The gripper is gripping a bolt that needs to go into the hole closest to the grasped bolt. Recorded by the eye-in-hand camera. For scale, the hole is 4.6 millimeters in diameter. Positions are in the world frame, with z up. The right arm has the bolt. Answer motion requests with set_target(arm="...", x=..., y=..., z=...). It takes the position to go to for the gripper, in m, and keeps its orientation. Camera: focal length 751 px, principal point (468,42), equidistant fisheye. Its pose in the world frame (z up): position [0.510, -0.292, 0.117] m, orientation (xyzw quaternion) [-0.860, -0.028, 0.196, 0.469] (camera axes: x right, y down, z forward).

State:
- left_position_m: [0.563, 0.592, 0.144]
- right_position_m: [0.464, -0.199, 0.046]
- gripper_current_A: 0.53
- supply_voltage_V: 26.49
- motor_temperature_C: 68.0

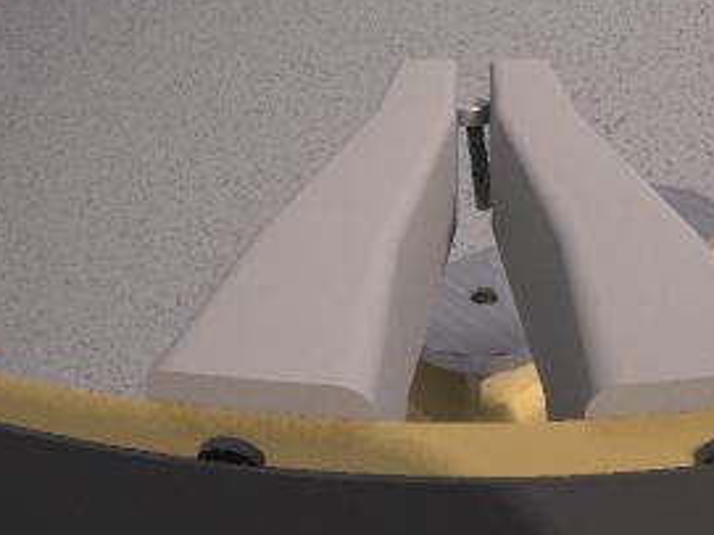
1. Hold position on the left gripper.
set_target(arm="left", x=0.563, y=0.592, z=0.144)
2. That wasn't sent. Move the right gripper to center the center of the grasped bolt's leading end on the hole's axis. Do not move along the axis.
set_target(arm="right", x=0.465, y=-0.202, z=0.047)
